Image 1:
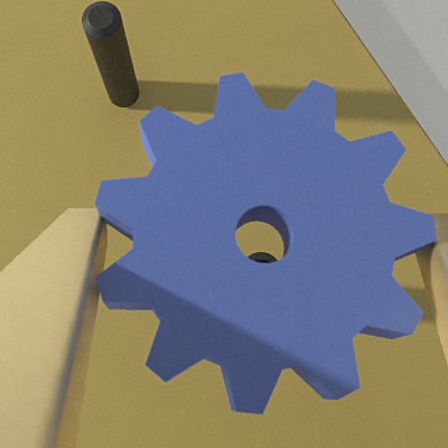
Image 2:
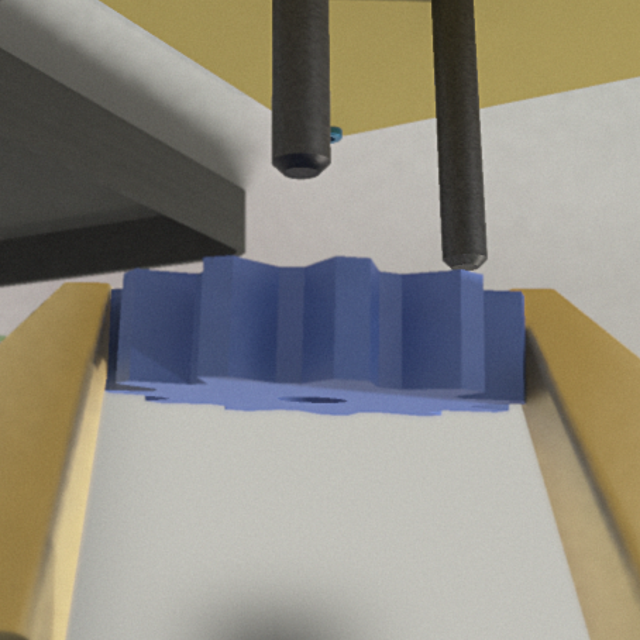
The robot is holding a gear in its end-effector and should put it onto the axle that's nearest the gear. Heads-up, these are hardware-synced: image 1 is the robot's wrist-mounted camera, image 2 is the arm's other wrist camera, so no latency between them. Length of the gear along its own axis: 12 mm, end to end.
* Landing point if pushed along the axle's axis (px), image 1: (251, 257)
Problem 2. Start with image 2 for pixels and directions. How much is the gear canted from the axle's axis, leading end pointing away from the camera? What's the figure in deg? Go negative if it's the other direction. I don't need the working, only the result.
-2.5
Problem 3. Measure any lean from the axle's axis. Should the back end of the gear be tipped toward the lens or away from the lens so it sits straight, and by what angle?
Toward the lens, 2.5°
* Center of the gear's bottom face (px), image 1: (257, 247)
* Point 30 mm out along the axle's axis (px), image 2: (302, 426)
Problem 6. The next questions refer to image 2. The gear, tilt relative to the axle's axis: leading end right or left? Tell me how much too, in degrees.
Right, 1.8 deg
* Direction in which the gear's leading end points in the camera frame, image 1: [-0.03, 0.27, 0.96]
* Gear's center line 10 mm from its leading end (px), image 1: (263, 236)
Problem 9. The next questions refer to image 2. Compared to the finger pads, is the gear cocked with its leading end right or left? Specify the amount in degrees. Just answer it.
Right, 1.6 deg
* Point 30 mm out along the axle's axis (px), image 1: (276, 253)
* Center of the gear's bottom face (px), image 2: (314, 297)
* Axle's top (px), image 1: (261, 272)
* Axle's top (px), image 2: (301, 173)
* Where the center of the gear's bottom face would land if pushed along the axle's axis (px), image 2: (313, 180)
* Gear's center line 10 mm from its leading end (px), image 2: (312, 382)
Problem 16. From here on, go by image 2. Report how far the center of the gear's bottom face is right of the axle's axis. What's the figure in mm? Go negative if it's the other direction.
1.5
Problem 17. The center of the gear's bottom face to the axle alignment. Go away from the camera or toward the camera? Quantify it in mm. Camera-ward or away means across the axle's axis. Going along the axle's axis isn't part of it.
Toward, 2.5 mm
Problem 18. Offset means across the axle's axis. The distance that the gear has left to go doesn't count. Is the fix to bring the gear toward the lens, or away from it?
Toward the lens, 2.5 mm.
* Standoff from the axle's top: 14.7 mm
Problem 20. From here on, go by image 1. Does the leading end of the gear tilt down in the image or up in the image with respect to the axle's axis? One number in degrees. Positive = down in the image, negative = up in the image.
2.6
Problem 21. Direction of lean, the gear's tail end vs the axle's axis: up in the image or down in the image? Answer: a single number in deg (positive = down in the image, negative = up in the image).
-2.6
